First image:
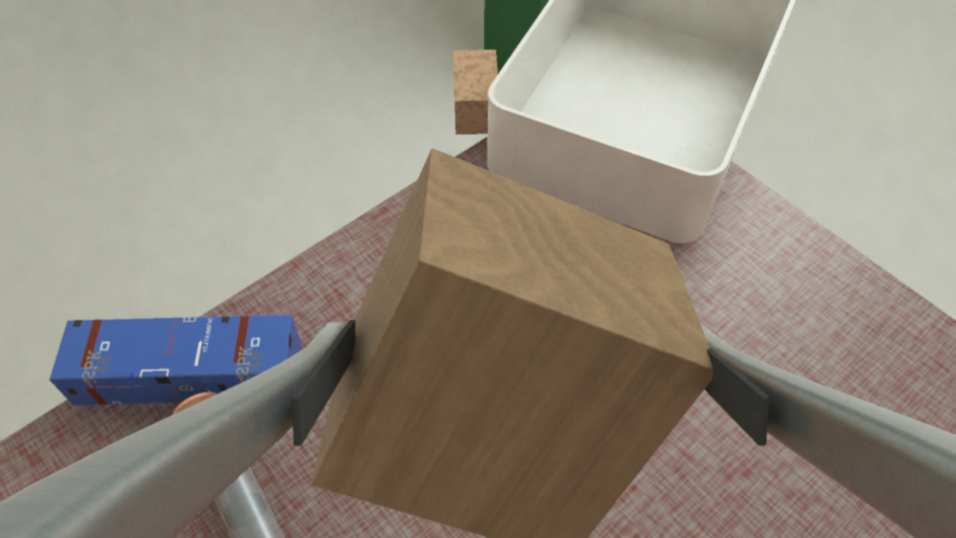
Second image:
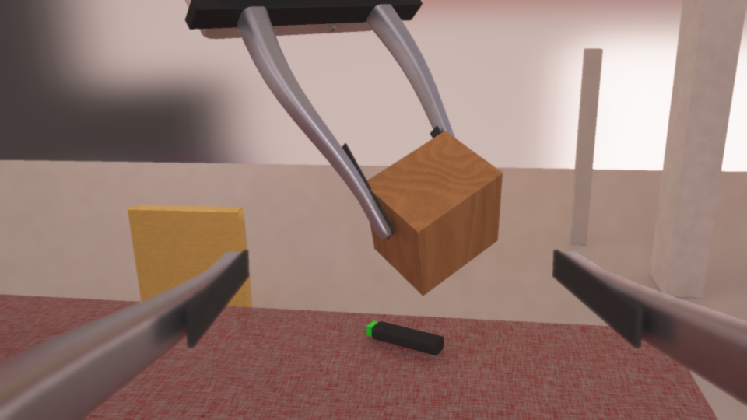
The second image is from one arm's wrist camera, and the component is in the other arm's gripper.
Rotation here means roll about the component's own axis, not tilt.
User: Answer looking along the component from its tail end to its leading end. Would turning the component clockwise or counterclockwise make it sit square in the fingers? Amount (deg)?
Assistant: 24° counterclockwise

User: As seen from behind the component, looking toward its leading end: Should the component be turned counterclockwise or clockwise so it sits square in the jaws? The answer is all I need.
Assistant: Counterclockwise

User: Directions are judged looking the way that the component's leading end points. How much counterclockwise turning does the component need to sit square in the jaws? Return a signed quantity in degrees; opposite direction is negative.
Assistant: 24
